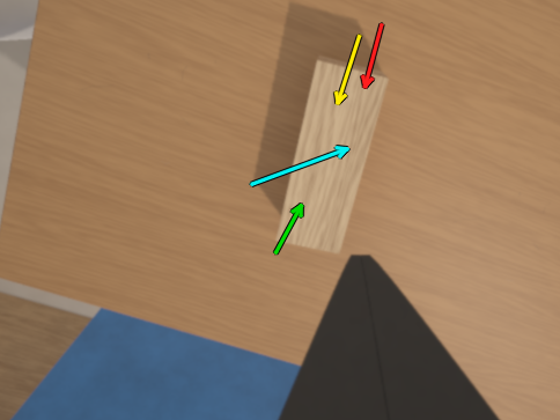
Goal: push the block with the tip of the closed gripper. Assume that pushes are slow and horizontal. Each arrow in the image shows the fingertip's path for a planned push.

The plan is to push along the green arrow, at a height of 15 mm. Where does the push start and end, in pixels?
From (275, 252) to (301, 205)

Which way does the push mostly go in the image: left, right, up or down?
up

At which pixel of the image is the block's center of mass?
(329, 155)

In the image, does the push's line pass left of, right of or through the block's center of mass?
Through it

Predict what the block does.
It slides along with almost no turn.
